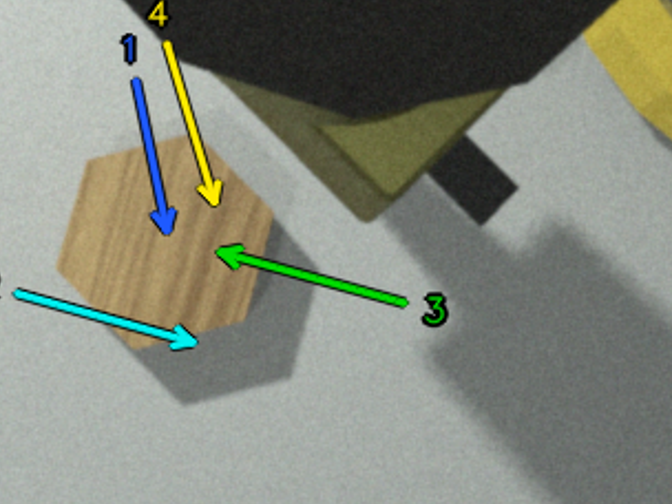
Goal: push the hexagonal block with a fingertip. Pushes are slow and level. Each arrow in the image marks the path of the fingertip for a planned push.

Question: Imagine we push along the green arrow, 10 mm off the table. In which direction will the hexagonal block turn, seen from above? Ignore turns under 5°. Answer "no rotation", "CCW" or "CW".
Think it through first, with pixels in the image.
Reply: The push goes from [403, 302] to [221, 252].
In the image, it goes mostly left.
The center of mass is at [168, 242].
The push's line passes through the center of mass.
Pushing left, through the center of mass, slides it with almost no turn.
Answer: no rotation
